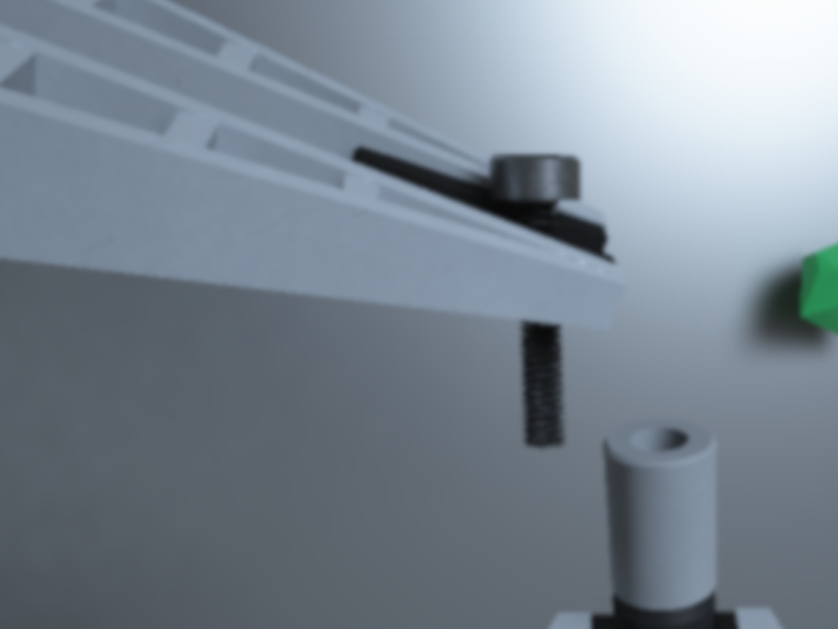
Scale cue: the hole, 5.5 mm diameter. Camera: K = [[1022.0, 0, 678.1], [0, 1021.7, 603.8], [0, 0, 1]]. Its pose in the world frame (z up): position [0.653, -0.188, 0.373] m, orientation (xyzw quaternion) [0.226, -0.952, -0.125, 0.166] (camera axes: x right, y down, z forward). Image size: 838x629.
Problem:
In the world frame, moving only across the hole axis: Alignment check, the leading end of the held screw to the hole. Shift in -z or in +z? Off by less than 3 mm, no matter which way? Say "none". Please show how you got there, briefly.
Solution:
Move right ≈ 10.6 mm, along [-0.84, -0.51, 0.18]
Move away from the camera ≈ 1.1 mm, along [-0.03, -0.29, -0.96]
z: 10.6 × 0.18 + 1.1 × -0.96 = 0.9 mm
Answer: none

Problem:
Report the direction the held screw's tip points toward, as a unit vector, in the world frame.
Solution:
[-0.49, 0.87, -0.04]

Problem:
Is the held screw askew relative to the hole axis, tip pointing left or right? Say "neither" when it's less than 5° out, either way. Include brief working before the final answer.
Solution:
Tip at [544, 444]
20 mm back along its center line: [536, 209]
If it were straight, that would be at [524, 214]
The difference has a component of 10.4 px right
At about 12.2 px/mm, that's 10.4 / 12.2 = 0.9 mm
Its rear end leans asin(0.9 / 20) = 3° that way, so its tip points left
Answer: neither

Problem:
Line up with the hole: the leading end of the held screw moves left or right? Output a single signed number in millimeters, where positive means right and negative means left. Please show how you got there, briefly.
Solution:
Tip at [544, 444], hole at [659, 439]
Gap along the axis ≈ 0.5 mm
Pushed straight in, it lands at [545, 449]
Its miss has a component of 114.7 px left
Scale that way ≈ 10.85 px/mm
Offset = 114.7 / 10.85 = 10.6 mm
Answer: 10.6

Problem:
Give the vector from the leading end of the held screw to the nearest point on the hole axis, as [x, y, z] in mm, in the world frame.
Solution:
[-8.9, -5.7, 0.9]

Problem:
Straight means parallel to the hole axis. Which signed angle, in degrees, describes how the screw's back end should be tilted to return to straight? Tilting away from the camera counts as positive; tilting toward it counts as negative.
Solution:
-11°

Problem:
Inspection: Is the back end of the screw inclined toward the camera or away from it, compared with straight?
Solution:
The back end is inclined 11° away from the camera.
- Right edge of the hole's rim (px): [688, 437]
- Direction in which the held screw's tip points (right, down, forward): [-0.01, 0.93, 0.36]
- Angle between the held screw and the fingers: 74°
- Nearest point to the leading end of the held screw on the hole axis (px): [659, 434]
